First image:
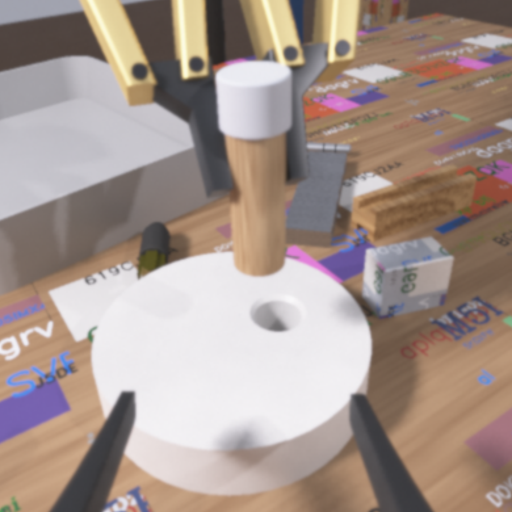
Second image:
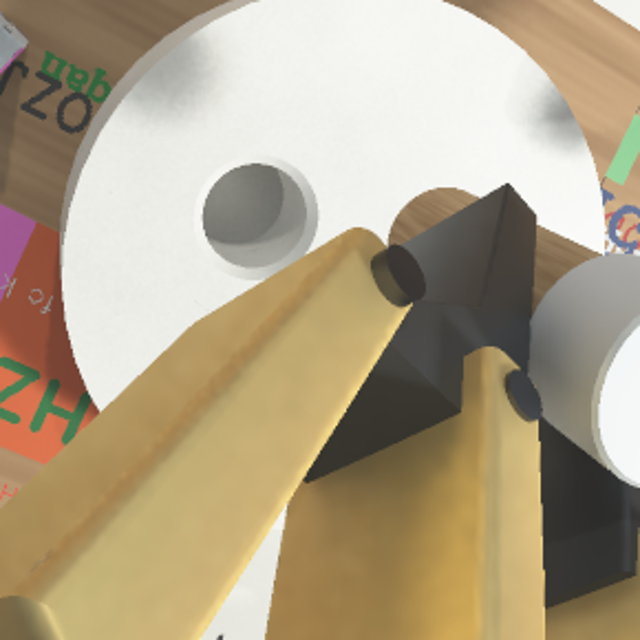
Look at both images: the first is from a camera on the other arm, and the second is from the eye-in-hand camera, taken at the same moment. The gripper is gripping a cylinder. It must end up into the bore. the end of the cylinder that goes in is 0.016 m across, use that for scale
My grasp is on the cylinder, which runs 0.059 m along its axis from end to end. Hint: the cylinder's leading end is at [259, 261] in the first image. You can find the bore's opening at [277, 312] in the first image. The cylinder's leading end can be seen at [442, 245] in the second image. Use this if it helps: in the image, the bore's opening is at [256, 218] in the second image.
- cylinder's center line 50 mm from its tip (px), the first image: [254, 106]
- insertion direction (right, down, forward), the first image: [0.05, 0.84, 0.53]
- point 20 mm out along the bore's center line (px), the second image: [284, 246]
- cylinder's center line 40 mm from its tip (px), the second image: [584, 331]
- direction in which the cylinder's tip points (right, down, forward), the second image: [-0.38, -0.11, 0.92]
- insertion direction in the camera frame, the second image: [-0.38, -0.11, 0.92]
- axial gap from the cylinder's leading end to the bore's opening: 0.0362 m
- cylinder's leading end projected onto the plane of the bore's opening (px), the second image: [364, 195]
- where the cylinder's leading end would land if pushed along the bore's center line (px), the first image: [261, 346]
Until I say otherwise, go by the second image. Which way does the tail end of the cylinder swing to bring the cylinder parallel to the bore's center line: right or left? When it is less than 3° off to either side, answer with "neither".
neither
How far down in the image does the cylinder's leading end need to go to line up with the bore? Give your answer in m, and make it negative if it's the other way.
+0.0024
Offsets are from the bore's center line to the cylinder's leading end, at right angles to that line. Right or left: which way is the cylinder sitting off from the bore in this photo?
right
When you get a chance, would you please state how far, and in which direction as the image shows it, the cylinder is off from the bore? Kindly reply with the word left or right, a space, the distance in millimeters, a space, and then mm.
right 18.4 mm
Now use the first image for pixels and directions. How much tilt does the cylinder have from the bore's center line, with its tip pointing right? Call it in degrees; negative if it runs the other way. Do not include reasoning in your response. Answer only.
0
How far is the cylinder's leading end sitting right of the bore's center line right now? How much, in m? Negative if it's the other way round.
-0.0059
